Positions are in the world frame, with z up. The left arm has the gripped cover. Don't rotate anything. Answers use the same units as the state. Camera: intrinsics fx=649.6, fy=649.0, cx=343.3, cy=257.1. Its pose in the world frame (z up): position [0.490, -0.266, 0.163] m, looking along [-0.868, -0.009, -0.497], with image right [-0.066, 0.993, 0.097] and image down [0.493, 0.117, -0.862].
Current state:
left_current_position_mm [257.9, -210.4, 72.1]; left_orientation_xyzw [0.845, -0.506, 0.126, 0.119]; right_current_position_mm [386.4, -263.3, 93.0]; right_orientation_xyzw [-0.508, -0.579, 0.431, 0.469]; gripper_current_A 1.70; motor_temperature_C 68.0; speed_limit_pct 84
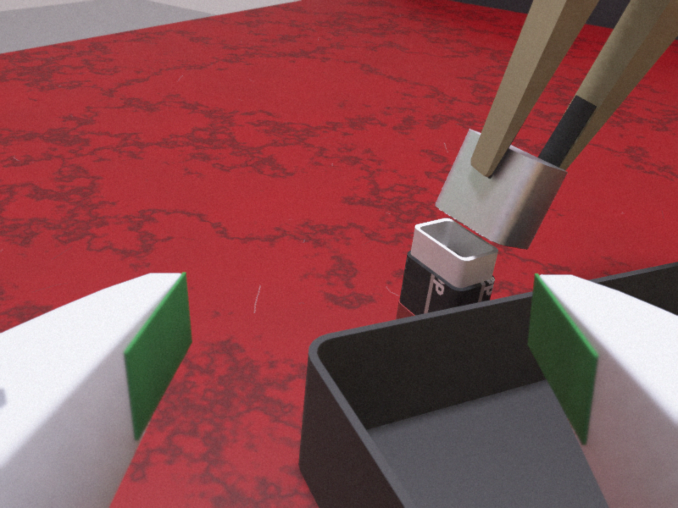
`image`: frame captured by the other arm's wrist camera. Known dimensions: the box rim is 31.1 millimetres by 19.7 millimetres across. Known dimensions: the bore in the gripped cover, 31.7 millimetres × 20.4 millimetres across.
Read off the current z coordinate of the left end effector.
72.1 mm

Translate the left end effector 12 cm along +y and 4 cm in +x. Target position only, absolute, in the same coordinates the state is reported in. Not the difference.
[297.9, -90.4, 72.1]

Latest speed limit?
84%

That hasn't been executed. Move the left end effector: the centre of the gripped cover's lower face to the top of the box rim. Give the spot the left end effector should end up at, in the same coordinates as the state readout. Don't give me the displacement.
[257.1, -218.8, 65.5]
